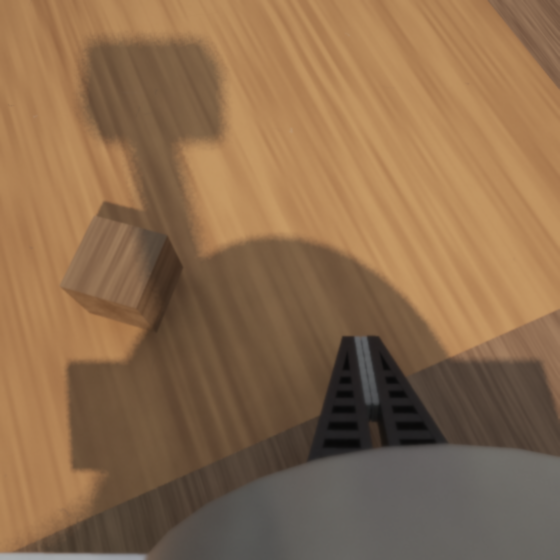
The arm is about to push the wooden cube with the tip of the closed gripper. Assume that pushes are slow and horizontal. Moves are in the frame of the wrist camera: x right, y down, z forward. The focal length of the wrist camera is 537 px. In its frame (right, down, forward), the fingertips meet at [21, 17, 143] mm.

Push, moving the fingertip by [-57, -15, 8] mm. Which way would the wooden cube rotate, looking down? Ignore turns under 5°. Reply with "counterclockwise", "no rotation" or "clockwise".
no rotation
